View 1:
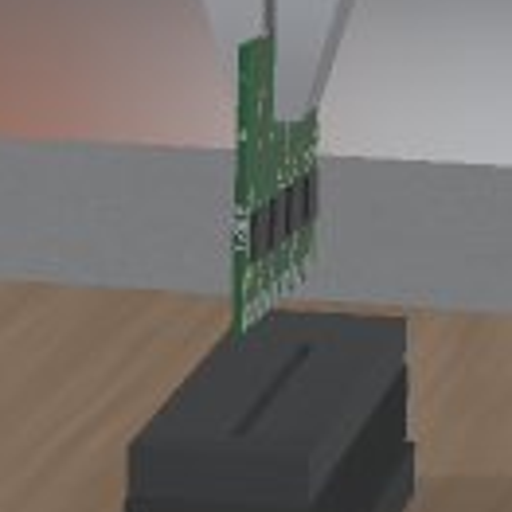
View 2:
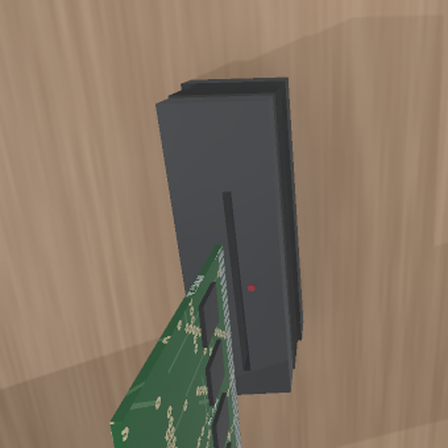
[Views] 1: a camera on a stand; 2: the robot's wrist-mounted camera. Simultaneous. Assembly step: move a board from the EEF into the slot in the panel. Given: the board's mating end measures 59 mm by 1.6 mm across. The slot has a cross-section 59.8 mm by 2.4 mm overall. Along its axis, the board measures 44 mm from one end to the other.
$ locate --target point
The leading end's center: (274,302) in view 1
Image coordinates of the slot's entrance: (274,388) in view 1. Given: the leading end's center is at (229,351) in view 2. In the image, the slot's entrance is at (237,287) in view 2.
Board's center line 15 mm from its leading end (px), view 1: (277,207)
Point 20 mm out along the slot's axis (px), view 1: (277,265)
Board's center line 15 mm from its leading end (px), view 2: (211,405)
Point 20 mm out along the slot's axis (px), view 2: (217,344)
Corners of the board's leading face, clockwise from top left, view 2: (216,247), (223,247), (241,442), (235,442)
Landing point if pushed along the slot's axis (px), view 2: (243,307)
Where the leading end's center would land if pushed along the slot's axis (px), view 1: (272,398)
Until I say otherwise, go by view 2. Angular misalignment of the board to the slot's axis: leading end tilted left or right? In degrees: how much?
2° right
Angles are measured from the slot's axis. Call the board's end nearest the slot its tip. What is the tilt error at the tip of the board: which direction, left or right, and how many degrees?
Right, 2°
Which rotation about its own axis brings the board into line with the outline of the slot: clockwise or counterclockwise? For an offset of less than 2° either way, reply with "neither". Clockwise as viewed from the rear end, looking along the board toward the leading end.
neither
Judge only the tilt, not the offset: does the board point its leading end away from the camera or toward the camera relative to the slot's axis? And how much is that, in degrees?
3° away
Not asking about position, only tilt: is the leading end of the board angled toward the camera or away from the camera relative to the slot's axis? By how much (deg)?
3° away
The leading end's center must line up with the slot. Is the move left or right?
Left
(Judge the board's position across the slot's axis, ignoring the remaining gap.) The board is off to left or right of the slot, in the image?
Right
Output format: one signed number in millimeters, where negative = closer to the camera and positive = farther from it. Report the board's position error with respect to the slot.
6
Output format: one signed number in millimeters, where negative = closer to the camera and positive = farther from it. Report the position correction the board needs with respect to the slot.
-6
